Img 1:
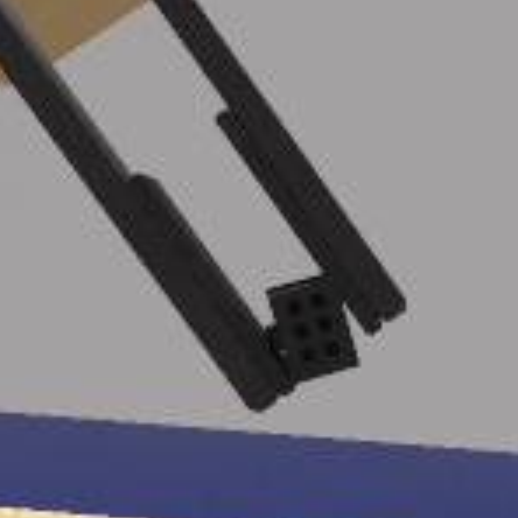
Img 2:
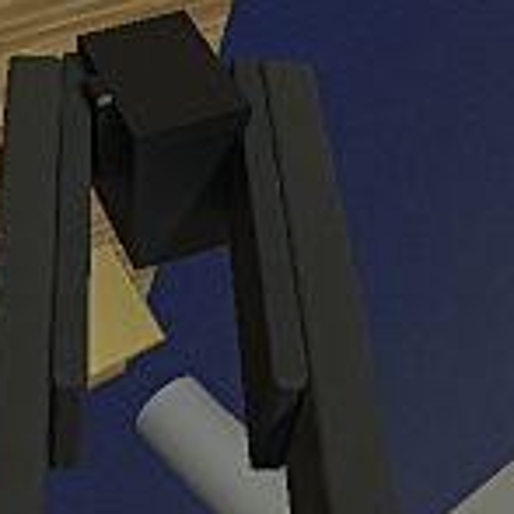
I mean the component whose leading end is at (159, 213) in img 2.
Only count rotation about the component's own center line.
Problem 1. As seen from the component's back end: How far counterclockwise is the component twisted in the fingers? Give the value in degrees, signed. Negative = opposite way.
20
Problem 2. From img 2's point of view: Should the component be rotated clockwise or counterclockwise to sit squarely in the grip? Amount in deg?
Clockwise, 20°
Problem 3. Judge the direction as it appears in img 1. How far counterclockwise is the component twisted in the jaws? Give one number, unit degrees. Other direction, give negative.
-20
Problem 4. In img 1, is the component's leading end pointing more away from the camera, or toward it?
Toward
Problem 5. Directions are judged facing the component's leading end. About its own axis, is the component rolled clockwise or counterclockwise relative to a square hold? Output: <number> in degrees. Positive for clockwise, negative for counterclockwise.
20
